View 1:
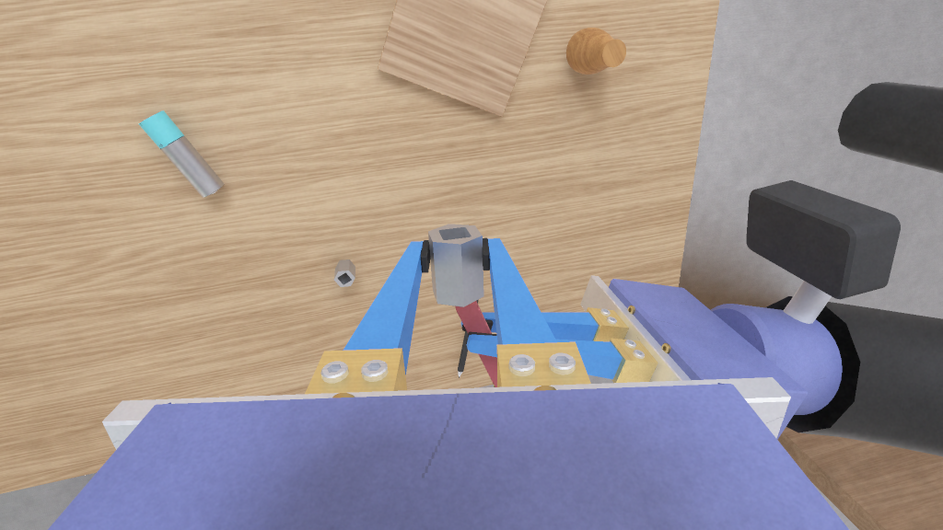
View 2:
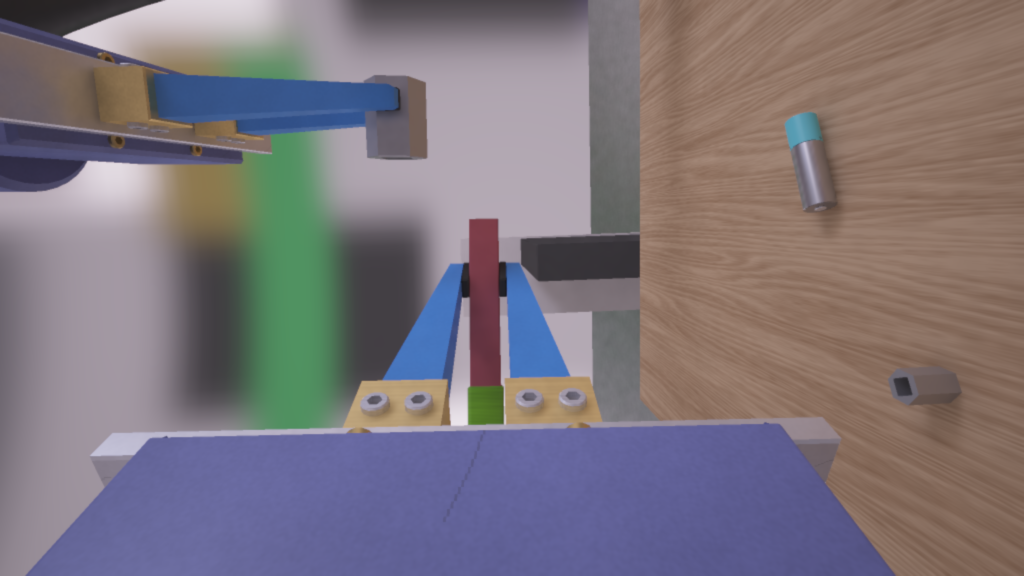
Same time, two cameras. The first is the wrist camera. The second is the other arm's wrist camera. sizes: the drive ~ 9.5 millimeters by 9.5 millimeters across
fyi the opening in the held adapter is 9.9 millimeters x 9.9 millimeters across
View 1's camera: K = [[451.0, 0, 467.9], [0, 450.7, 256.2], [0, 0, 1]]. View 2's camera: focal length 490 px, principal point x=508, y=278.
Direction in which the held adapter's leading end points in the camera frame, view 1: [0.04, 0.91, 0.42]
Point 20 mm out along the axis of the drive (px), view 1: x=447, y=266
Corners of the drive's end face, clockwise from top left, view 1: x=453, y=300, x=472, y=292, x=476, y=303, x=456, y=311
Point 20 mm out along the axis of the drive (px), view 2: x=483, y=165
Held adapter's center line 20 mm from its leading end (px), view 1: x=455, y=245
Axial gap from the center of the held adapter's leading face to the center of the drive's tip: 22 mm
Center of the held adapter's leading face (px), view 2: x=397, y=158
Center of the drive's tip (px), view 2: x=484, y=222
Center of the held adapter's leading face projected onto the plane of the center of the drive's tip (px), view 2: x=396, y=222
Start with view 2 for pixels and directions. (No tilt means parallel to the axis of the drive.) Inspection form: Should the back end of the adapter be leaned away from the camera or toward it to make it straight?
The back end should be leaned 20° away from the camera.
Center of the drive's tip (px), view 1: x=464, y=301
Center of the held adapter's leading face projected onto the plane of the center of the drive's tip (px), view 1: x=479, y=337
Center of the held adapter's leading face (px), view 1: x=457, y=294
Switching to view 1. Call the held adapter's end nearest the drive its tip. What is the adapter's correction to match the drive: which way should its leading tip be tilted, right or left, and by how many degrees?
Right, 20 degrees
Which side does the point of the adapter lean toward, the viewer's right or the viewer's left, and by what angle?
The viewer's left, 20°
